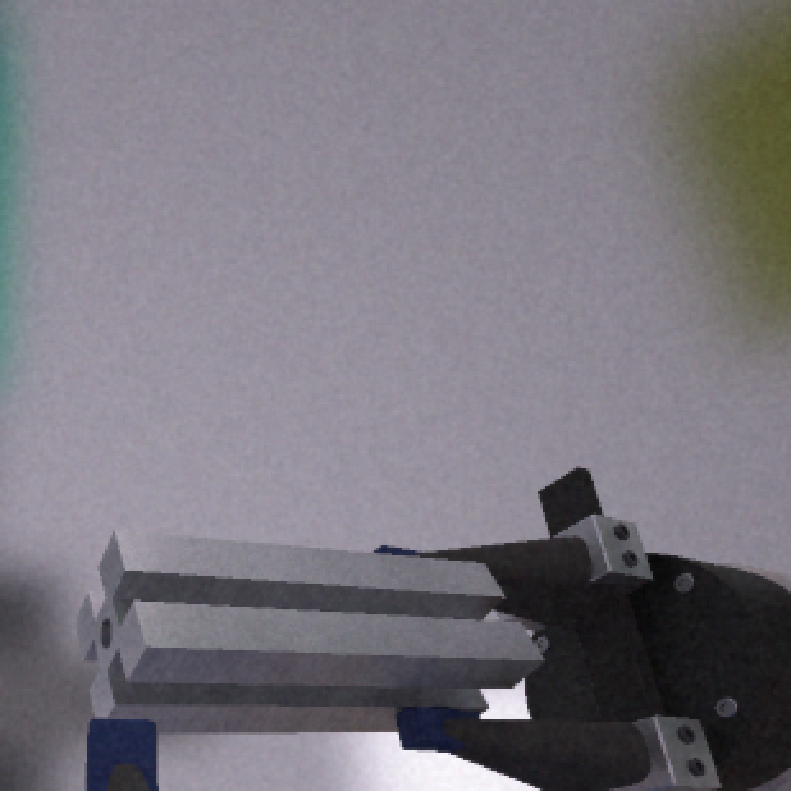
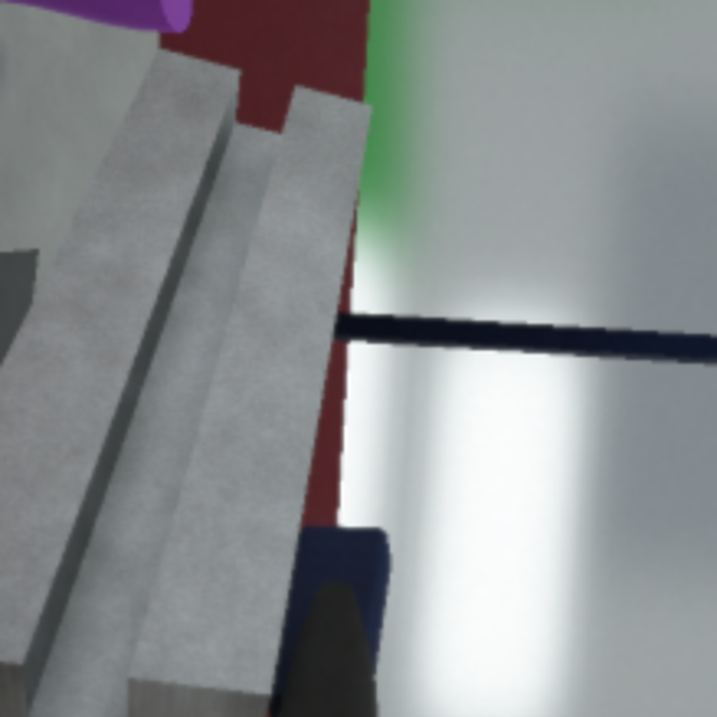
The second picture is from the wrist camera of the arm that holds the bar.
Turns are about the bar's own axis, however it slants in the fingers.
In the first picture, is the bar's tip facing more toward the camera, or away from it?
Toward
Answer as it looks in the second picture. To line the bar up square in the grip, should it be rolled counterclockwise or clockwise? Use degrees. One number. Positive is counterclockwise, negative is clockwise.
16
